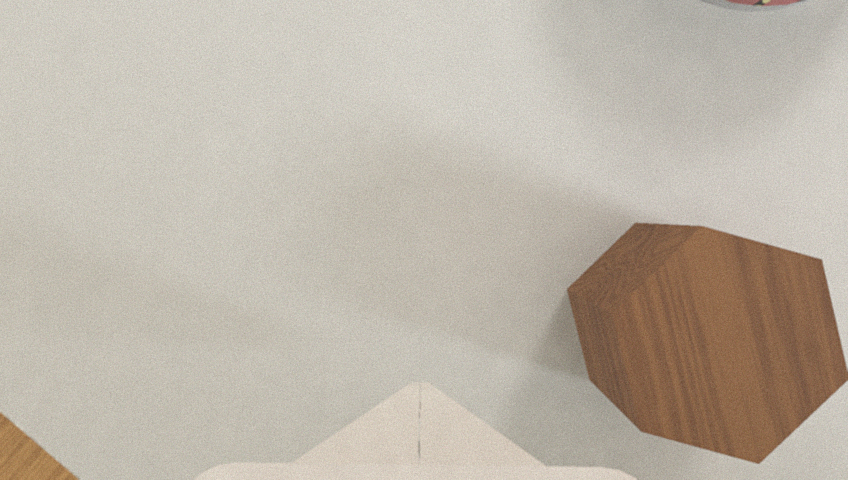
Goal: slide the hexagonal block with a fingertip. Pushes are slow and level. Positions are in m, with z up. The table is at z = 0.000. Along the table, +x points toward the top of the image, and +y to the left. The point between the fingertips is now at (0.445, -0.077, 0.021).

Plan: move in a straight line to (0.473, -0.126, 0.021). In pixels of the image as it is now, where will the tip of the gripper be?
(609, 288)

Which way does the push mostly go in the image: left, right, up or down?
right

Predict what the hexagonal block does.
It slides, and turns clockwise by about 20° (seen from above).

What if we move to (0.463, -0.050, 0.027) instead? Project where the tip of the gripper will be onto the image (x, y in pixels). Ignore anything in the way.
(312, 331)

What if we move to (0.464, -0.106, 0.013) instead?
(526, 316)
